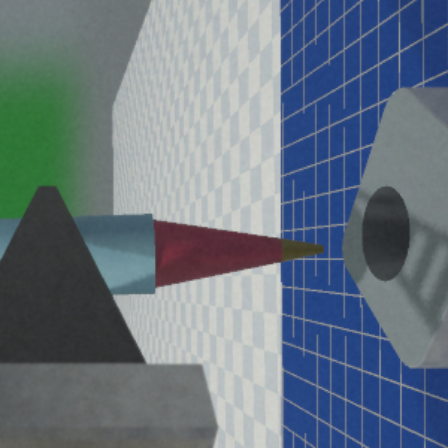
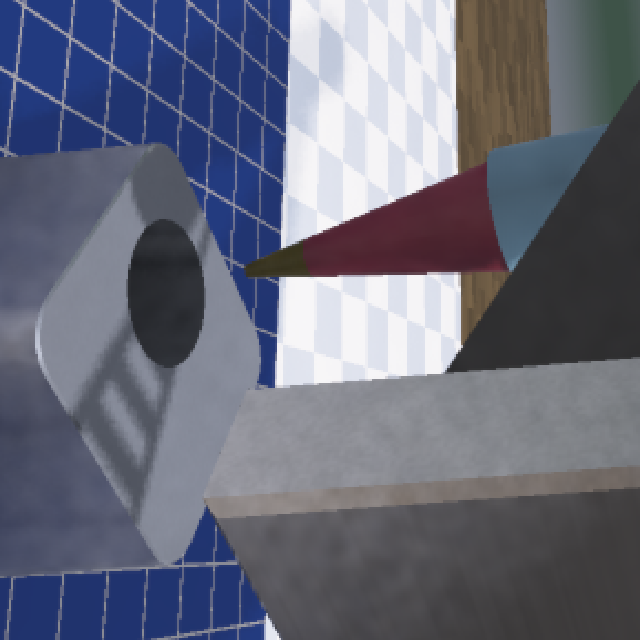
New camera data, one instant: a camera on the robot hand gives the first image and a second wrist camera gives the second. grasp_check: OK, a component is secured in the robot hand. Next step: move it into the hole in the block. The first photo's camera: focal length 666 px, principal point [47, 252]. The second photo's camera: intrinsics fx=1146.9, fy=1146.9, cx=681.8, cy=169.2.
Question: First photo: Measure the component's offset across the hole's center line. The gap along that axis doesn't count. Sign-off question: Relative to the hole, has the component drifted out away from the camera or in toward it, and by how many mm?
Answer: Out away from the camera, 1.2 mm

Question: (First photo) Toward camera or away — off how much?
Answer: 1.2 mm away from the camera.

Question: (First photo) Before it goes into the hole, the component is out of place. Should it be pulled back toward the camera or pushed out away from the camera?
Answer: Pulled back

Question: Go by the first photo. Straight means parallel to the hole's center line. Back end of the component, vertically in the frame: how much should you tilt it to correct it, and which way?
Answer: 2°, up

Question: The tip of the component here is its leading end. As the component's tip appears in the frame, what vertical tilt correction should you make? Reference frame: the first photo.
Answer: Tip tilted down

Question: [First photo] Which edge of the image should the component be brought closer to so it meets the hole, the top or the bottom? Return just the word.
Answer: top

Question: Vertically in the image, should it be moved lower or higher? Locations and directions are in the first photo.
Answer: Higher

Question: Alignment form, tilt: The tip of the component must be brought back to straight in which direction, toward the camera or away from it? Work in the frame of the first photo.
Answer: The tip must be brought back 7° away from the camera.
